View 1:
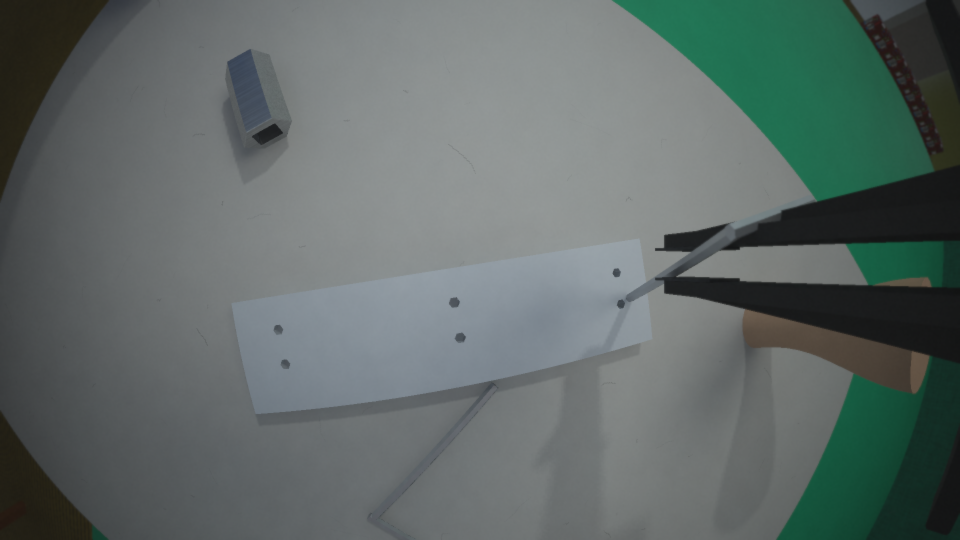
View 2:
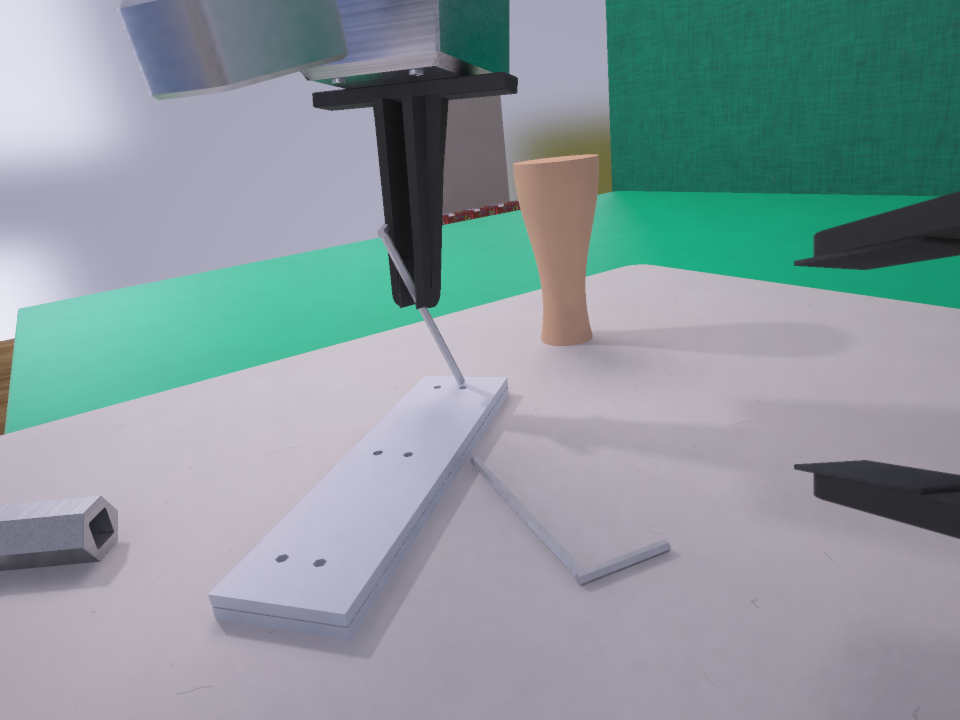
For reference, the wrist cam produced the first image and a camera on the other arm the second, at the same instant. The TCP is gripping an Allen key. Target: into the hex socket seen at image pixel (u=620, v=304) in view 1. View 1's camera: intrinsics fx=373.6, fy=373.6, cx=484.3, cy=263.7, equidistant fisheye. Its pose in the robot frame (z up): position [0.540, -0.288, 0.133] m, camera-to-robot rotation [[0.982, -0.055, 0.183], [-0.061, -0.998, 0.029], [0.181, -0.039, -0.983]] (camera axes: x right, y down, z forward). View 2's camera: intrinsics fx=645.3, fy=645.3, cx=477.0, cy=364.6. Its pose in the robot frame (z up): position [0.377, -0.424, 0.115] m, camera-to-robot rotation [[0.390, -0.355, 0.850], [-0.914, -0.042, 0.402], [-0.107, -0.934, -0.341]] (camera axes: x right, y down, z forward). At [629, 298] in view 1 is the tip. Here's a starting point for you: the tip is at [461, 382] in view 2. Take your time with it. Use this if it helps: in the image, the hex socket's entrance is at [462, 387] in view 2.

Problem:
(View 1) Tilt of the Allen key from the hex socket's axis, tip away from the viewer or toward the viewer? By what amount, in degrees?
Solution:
Away, 16 degrees
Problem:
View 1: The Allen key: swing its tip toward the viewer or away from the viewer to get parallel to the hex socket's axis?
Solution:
Toward
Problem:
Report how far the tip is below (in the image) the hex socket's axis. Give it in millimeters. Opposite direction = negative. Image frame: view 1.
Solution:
-3
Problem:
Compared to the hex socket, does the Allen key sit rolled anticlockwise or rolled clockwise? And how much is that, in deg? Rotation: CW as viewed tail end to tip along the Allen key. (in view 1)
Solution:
Hard to tell from this view: probably between 4 degrees clockwise and 26 degrees anticlockwise. I'd look again from closer, or from another side.
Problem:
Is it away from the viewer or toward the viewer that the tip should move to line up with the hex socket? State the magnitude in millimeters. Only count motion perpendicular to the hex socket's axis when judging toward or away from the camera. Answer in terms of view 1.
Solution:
Toward, 3 mm
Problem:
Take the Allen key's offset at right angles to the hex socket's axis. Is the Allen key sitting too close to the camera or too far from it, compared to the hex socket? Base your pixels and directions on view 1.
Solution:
Too far
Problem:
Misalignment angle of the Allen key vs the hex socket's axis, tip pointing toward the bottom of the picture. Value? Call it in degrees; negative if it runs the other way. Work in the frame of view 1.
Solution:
+11
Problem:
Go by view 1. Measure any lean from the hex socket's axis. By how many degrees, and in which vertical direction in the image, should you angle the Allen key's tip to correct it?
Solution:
11° up
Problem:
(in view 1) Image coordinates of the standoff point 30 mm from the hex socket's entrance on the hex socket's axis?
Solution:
[669, 309]
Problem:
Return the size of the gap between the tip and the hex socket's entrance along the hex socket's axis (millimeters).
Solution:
1 mm
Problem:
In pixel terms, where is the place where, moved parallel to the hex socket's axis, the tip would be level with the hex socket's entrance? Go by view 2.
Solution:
[462, 384]
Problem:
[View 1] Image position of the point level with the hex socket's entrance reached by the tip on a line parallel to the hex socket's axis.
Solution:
[628, 297]
